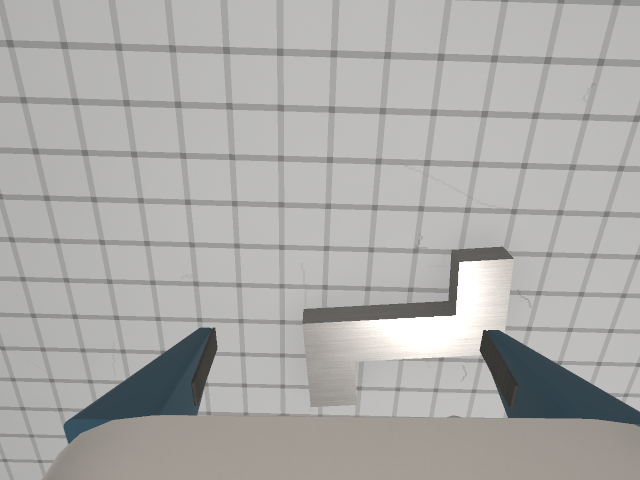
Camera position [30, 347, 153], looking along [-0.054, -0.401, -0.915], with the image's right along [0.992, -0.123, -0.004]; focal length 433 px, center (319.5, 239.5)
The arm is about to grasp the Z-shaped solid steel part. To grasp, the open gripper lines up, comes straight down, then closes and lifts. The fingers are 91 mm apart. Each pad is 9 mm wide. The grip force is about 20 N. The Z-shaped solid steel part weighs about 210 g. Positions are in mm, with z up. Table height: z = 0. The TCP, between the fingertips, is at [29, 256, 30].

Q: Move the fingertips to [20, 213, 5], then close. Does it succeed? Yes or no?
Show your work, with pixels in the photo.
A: Open fingertips: [230, 385] and [438, 387]
Their height above the table: 5 mm
Way in: clear.
The fingers overlap it by 5 mm from their tips.
Width at the pads: 19 mm
Once gripped, the pads press on it about 5° from head-on.
Weight: about 210 g
Center of mass: [401, 331], 41 mm horizontally from the middle of where it's gripped
The pads can hold that.
Answer: Yes
